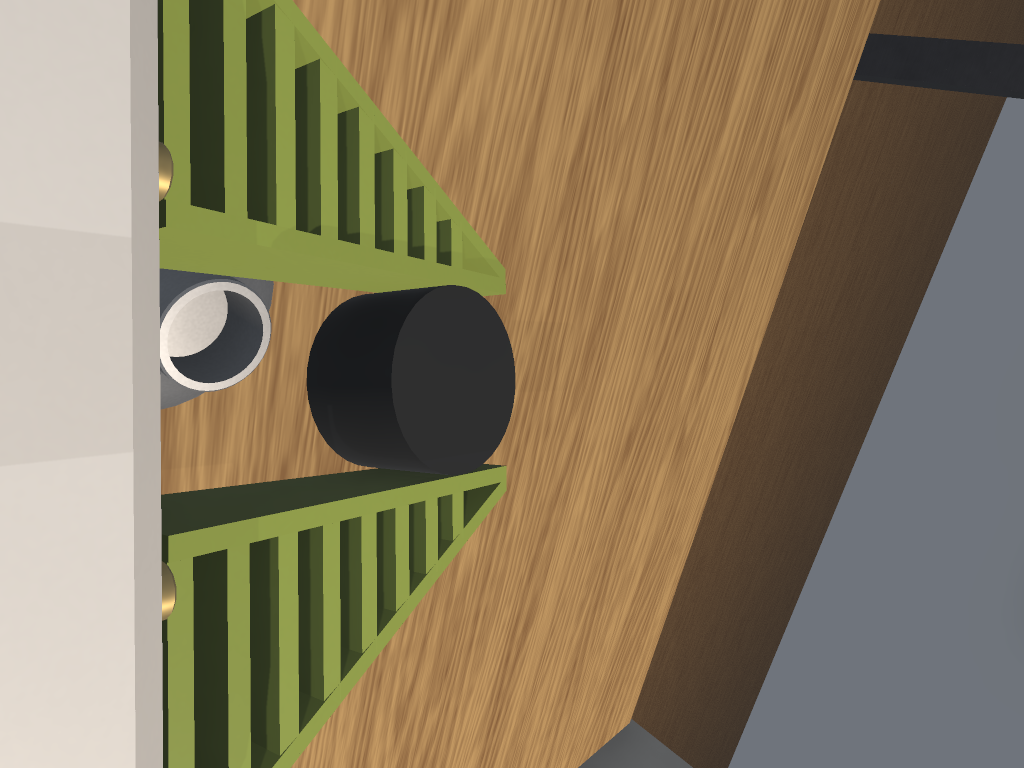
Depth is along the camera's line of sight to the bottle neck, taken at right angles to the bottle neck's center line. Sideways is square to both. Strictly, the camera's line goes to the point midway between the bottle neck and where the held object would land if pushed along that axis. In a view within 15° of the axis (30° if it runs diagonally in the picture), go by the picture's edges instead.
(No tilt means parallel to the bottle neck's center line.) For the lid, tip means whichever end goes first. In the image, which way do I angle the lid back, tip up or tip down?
Tip up

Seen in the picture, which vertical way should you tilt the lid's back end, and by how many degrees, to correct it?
Down, 21°

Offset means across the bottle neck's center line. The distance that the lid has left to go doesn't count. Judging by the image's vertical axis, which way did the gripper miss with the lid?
Up

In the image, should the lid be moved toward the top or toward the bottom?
Bottom
